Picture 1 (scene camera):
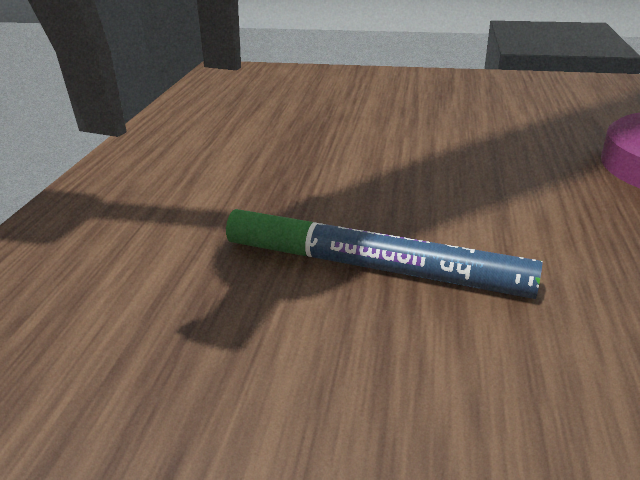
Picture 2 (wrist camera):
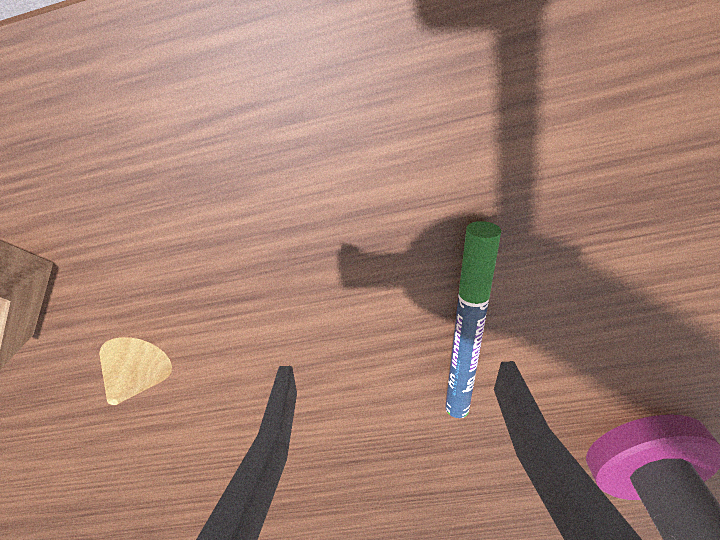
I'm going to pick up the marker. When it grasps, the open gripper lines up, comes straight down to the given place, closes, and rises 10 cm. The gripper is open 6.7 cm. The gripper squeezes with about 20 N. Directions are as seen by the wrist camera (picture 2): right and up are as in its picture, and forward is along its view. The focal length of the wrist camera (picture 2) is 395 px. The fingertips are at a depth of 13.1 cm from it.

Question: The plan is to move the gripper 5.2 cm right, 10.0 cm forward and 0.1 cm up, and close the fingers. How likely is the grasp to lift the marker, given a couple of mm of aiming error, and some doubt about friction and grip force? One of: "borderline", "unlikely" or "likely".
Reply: likely
